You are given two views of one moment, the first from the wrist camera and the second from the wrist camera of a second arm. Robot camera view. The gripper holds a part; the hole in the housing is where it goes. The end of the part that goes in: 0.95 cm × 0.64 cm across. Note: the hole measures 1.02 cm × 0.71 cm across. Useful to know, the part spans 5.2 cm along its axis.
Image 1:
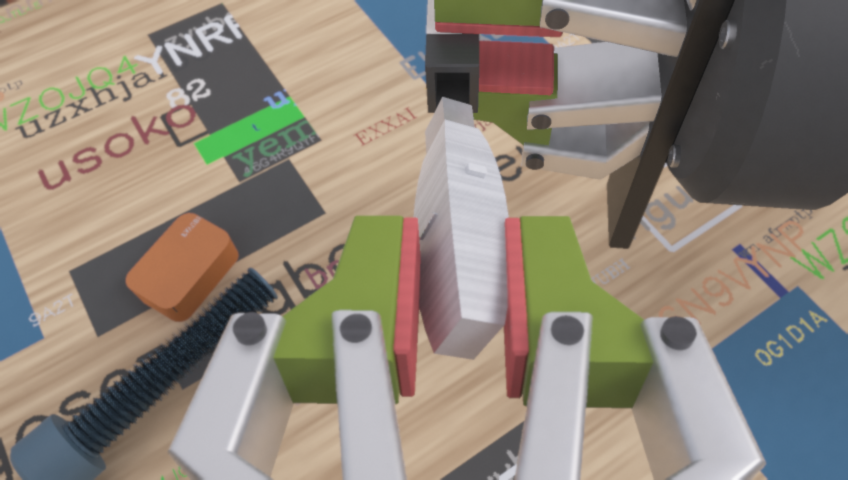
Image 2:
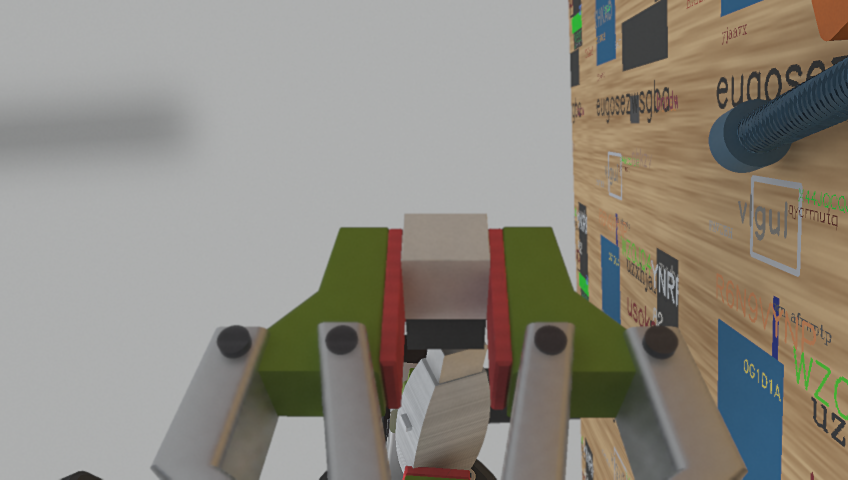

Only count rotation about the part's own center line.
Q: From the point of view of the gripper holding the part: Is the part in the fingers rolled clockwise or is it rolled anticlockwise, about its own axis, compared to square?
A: clockwise

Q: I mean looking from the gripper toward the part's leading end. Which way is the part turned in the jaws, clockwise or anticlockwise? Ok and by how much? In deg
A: clockwise, 23.5°
